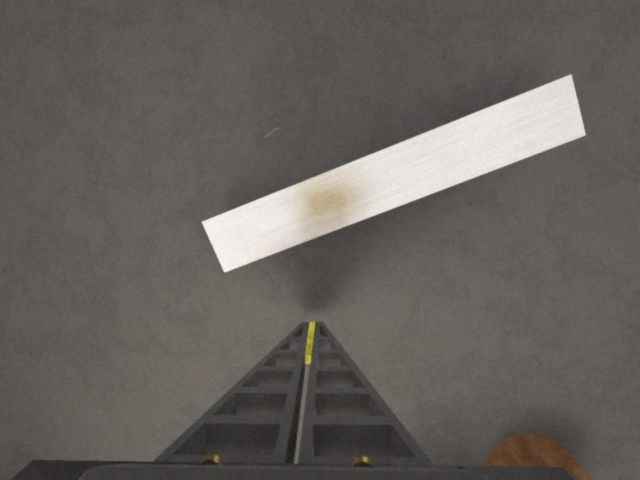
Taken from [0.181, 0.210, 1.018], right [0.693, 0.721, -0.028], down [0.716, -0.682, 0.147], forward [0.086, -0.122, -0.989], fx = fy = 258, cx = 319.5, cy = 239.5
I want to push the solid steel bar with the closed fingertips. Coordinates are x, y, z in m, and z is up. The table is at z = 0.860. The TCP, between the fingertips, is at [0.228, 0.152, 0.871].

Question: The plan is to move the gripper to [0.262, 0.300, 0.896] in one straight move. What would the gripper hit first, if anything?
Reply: Nothing
